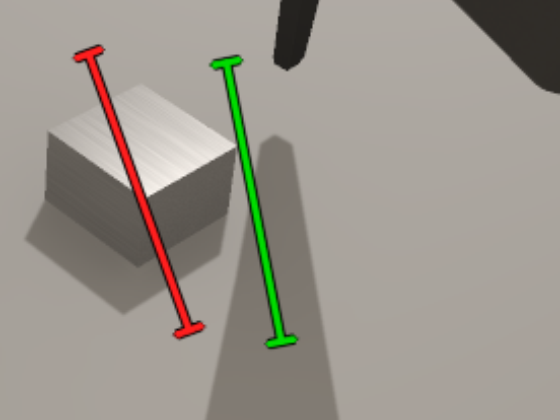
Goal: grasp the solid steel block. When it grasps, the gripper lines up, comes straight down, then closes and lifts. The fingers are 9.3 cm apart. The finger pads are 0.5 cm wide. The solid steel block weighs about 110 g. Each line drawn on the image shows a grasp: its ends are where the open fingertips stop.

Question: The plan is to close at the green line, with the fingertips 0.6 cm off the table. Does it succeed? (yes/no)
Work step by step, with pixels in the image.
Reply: Open fingertips: [226, 62] and [281, 341]
Way in: clear.
Between the pads: nothing. They close 0.2 cm to the side of it.
Answer: no
